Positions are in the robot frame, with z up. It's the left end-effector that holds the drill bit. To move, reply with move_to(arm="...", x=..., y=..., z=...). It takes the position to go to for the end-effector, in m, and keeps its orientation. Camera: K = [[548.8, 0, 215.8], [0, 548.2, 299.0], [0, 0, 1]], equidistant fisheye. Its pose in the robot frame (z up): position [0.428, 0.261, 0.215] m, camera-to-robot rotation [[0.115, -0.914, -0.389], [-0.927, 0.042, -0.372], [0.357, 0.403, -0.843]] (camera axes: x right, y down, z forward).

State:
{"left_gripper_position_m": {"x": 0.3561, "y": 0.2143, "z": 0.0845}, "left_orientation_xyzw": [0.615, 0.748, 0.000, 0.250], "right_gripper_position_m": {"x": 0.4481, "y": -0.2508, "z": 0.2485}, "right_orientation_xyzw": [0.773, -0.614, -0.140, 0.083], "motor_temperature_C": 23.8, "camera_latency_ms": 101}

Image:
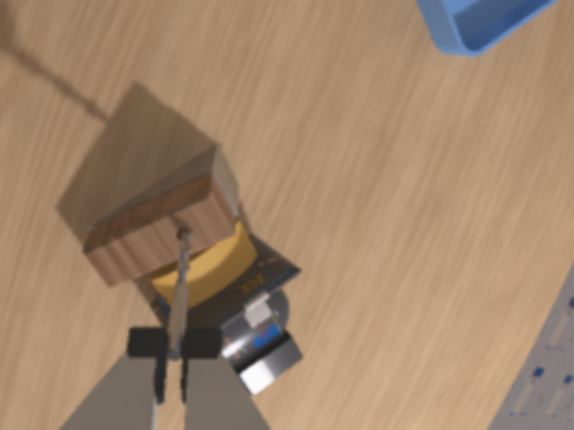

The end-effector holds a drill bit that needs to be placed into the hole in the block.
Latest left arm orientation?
[0.615, 0.748, 0.000, 0.250]

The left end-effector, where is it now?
{"x": 0.3561, "y": 0.2143, "z": 0.0845}

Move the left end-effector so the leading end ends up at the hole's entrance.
move_to(arm="left", x=0.3546, y=0.2157, z=0.0827)
